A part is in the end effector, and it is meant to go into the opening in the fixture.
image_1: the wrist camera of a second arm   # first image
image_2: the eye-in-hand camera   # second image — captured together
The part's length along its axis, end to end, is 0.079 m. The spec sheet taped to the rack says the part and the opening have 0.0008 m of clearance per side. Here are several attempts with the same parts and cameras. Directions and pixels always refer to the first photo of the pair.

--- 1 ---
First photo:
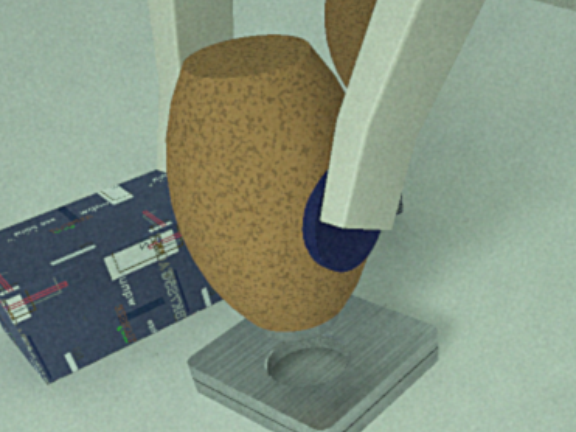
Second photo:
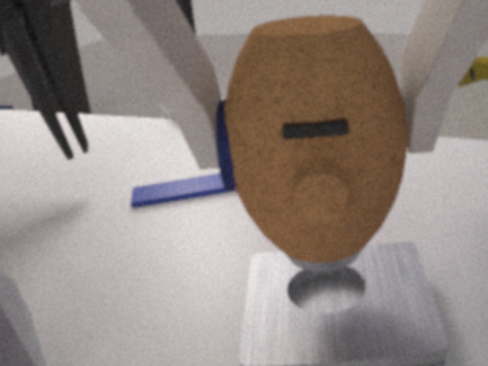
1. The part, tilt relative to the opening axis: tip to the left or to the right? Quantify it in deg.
0.0 deg

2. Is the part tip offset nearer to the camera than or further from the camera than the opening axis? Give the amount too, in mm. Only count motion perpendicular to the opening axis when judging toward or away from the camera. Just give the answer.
0.0 mm

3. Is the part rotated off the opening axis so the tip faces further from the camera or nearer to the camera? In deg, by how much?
0.0 deg

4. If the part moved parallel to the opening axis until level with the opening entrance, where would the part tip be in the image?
(307, 358)

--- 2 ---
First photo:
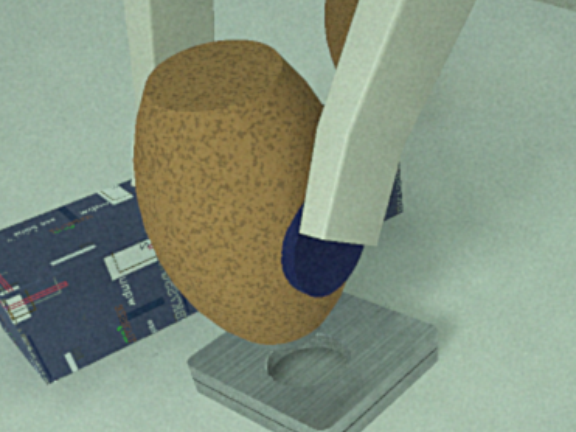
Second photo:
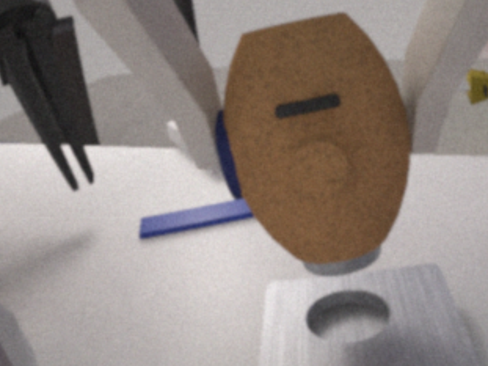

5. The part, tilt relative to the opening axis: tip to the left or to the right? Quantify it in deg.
right, 2.5 deg

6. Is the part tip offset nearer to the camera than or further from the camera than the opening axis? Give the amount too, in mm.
nearer, 4.2 mm

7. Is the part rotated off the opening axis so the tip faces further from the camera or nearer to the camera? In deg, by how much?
further, 8.8 deg

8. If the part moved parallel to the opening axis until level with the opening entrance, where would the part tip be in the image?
(294, 369)

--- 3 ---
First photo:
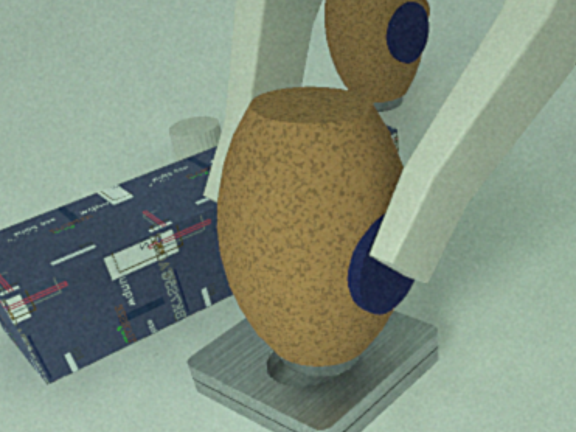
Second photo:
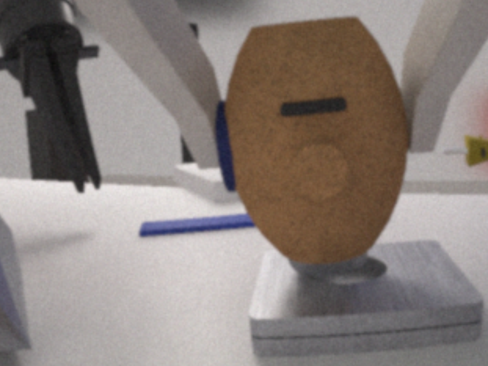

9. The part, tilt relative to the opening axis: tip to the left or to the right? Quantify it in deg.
left, 7.1 deg

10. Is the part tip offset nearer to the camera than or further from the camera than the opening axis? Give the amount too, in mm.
nearer, 3.9 mm

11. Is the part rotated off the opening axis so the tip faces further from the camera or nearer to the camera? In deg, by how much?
nearer, 2.4 deg

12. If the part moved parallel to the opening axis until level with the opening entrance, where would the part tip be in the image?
(321, 363)
